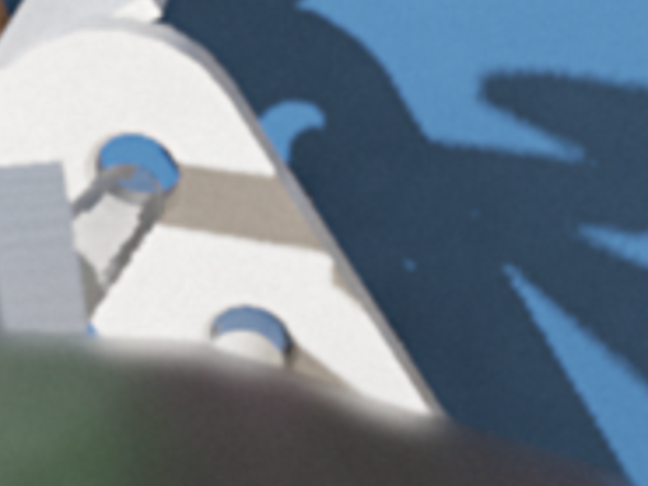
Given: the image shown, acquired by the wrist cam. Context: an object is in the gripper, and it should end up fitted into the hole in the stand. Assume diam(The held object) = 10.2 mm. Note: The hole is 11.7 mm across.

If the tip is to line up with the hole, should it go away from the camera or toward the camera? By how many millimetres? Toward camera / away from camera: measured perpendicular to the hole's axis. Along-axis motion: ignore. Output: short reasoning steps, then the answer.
Tip at [127, 200], hole at [135, 174]
Gap along the axis ≈ 6.0 mm
Pushed straight in, it lands at [136, 176]
Its miss has a component of 1.4 px away from the camera
Scale that way ≈ 6.25 px/mm
Offset = 1.4 / 6.25 = 0.2 mm
Final answer: Toward, 0.2 mm

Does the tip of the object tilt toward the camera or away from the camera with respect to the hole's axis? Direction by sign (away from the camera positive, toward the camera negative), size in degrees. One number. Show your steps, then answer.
If it were straight, the object would be seen about 34° from end-on
It's seen about 16° from end-on
Its rear end leans 34 - 16 = 18° toward the camera, so its tip points away from the camera
Final answer: +18
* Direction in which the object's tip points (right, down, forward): [0.24, -0.18, 0.95]
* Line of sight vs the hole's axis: 33 deg
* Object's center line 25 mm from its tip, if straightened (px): [84, 312]
